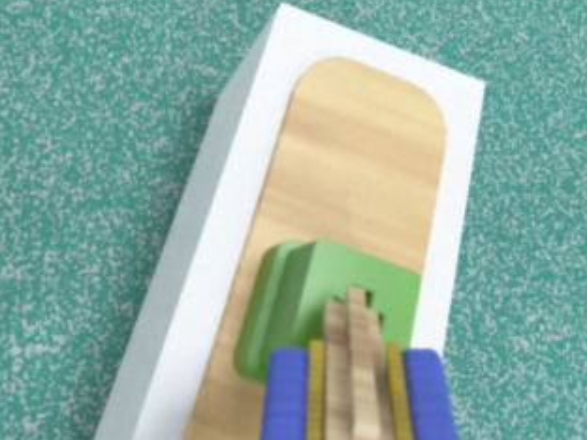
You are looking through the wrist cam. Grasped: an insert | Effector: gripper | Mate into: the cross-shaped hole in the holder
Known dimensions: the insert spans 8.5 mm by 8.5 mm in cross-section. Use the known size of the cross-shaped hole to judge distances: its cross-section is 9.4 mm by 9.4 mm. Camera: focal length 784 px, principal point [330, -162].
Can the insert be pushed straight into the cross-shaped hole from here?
No. Swing the insert's back end 21° toward the top of the picture and 19° away from the viewer, pivoting on its leading end. Twist it 7° clockwise, as seen from its back end. Move the insert 1 mm toward the bottom of the picture and 4 mm away from the viewer. Then guide it straight in.
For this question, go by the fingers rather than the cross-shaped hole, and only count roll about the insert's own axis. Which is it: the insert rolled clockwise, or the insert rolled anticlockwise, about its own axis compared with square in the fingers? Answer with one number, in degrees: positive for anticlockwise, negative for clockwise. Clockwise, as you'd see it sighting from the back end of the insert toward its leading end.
-13
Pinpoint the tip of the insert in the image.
[350, 313]
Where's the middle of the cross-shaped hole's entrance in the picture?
[356, 319]
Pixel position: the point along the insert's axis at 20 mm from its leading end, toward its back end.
[354, 372]
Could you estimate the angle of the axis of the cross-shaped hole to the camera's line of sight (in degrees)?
18
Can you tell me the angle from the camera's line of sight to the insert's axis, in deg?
21
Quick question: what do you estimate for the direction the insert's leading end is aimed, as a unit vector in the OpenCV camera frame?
[0.00, 0.18, 0.98]
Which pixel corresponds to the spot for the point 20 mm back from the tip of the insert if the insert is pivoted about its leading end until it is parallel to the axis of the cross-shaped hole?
[392, 309]
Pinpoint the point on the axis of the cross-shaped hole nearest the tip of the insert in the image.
[372, 317]
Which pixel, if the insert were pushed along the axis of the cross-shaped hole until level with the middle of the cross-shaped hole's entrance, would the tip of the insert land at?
[335, 315]
